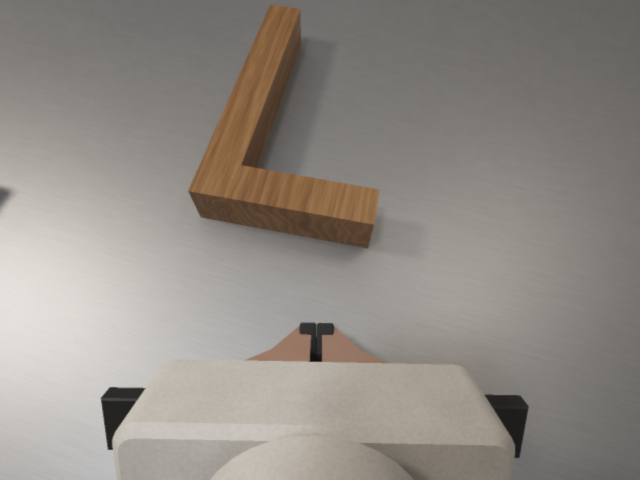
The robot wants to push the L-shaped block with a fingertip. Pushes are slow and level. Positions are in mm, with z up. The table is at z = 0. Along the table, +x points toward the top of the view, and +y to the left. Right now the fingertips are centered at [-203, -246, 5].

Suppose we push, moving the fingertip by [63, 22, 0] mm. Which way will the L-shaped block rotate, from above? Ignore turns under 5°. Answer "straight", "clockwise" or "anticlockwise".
straight
